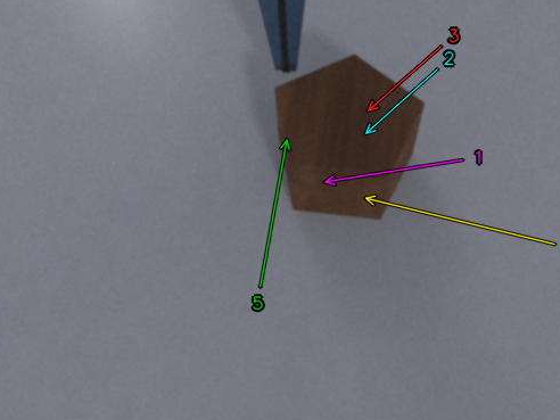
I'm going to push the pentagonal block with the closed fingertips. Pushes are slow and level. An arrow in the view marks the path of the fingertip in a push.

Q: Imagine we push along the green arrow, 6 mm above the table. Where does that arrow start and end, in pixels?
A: From (260, 287) to (286, 140)

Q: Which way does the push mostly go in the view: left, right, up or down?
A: up

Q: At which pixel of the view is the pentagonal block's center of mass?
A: (344, 141)

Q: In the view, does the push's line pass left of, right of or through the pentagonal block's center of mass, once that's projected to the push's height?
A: Left of it

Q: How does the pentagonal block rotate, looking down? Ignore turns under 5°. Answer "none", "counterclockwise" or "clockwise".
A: clockwise
